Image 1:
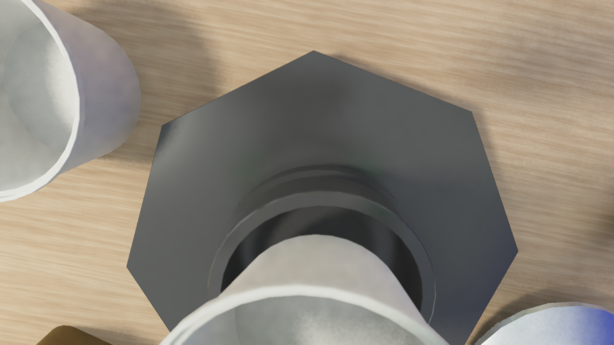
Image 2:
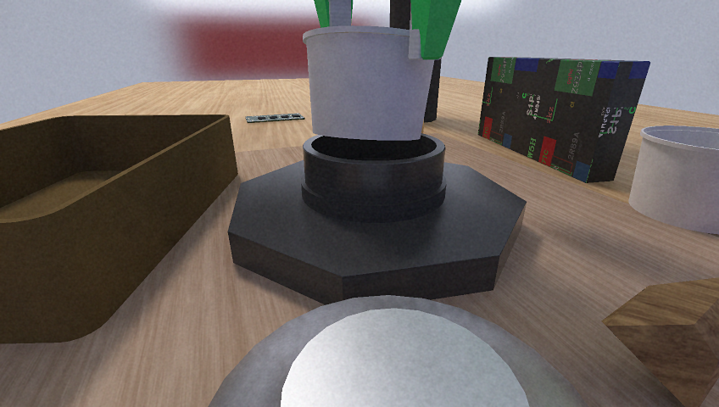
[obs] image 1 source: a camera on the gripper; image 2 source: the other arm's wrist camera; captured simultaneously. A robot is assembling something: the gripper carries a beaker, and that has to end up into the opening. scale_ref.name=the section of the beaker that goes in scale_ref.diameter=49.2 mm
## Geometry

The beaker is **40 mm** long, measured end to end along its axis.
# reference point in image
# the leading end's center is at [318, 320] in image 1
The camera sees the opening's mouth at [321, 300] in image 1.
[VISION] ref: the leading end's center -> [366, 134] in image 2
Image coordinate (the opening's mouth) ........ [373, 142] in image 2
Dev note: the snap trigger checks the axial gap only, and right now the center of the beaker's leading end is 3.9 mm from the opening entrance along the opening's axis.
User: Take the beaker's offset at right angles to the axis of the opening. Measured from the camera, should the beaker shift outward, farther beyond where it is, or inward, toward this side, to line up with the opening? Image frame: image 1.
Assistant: Inward
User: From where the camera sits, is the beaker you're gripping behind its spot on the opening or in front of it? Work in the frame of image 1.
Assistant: Behind
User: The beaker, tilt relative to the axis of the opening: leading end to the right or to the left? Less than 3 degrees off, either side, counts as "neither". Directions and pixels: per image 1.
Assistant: right
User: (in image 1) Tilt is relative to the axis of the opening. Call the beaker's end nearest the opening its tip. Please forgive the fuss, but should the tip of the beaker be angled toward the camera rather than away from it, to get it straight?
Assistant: Yes
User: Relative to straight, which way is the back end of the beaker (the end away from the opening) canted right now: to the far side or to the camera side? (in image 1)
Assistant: Camera side
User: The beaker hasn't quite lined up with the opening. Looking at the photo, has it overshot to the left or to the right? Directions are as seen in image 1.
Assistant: It has overshot to the left.
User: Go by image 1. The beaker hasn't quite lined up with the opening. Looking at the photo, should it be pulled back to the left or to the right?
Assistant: It should be pulled back to the right.
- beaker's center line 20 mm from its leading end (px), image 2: [368, 89]
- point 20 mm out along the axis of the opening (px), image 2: [374, 98]
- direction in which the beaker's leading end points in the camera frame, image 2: [-0.05, 0.96, 0.27]
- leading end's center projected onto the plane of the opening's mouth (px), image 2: [366, 143]
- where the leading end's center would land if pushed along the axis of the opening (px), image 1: [317, 311]
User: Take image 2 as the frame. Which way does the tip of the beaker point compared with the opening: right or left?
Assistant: Left
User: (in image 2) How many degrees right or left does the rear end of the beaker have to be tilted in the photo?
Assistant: 3° left.
